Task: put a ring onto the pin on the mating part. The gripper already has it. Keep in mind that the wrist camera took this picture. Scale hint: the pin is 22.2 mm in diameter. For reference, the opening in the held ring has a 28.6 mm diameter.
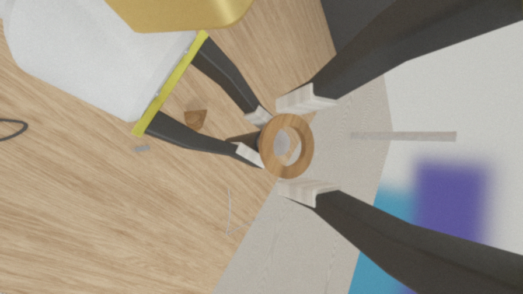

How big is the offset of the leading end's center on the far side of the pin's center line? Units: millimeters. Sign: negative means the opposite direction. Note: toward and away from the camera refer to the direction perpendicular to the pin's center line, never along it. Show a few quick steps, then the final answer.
Leading end at (286, 146), pin at (279, 142)
Gap along the axis ≈ 20.9 mm
Pushed straight on, it lands at (271, 146)
Its miss has a component of 8.9 px nearer to the camera
Scale that way ≈ 1.0 px/mm
Offset = 8.9 / 1.0 = 8.9 mm
Answer: -8.9

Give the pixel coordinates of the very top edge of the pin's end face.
(278, 129)

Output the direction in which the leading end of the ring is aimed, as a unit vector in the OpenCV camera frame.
[-0.49, -0.01, 0.87]

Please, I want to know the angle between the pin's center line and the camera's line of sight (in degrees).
35
